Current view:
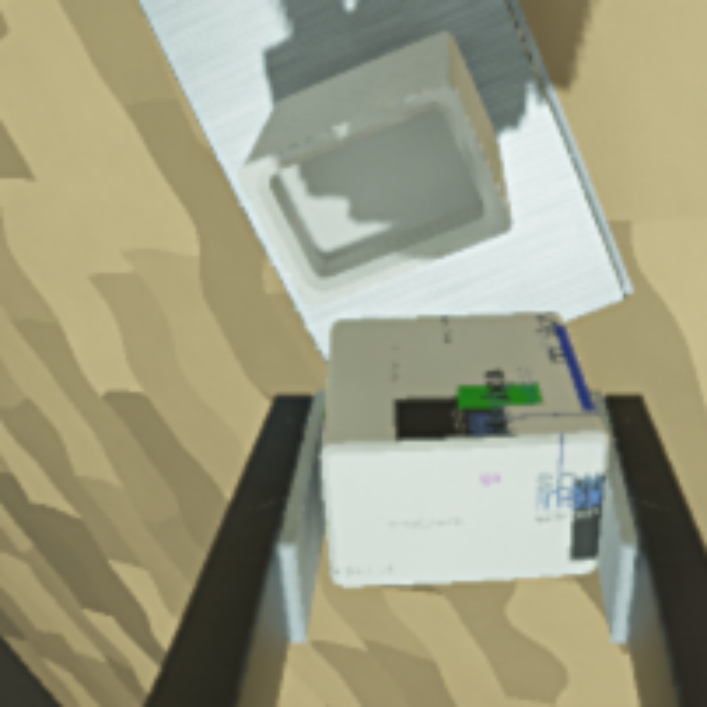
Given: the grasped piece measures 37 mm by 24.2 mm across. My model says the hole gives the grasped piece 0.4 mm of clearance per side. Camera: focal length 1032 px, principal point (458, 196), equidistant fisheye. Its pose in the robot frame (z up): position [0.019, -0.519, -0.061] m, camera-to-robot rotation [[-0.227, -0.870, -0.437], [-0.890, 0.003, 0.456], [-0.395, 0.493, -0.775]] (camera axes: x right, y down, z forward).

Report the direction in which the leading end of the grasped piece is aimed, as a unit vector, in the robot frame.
[-0.09, 0.49, -0.86]

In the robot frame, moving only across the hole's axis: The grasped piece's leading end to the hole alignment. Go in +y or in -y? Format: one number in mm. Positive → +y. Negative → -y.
+10

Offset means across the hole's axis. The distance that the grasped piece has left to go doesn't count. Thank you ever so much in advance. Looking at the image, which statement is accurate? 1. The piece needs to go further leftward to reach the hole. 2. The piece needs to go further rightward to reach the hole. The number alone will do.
1

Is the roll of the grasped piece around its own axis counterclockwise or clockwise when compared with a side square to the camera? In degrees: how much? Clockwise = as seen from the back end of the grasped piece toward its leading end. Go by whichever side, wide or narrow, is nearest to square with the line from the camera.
Clockwise, 6°

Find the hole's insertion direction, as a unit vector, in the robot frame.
[-0.08, 0.44, -0.90]

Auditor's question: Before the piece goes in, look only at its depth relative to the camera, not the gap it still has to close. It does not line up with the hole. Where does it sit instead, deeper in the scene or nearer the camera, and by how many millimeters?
Deeper in the scene, 12 mm

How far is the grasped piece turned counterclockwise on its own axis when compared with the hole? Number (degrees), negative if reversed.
-23

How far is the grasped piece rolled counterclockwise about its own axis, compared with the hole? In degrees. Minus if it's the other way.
-23

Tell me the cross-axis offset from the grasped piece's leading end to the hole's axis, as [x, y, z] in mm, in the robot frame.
[16.1, 9.7, 3.3]

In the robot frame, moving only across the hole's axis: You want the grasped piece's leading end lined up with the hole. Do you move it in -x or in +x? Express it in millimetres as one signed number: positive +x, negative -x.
+16

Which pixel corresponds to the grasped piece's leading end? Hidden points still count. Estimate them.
(447, 378)

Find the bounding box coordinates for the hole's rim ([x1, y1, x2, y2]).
[262, 108, 489, 286]

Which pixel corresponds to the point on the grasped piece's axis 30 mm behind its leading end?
(462, 487)

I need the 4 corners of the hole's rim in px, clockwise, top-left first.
(262, 181), (440, 108), (489, 219), (317, 286)

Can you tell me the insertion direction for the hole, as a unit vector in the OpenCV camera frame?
[-0.02, -0.37, 0.93]

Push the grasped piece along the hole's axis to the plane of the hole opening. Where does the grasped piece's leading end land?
(445, 262)
